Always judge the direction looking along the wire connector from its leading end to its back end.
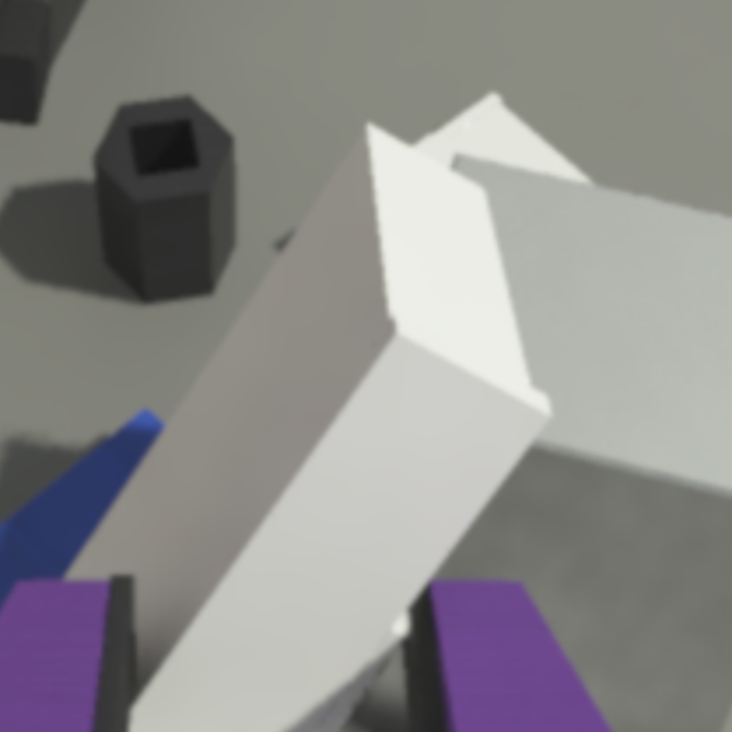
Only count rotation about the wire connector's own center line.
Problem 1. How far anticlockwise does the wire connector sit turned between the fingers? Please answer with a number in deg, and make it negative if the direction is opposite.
31
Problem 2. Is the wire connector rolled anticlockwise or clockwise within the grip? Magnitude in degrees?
anticlockwise, 31°
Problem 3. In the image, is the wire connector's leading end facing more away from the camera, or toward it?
away
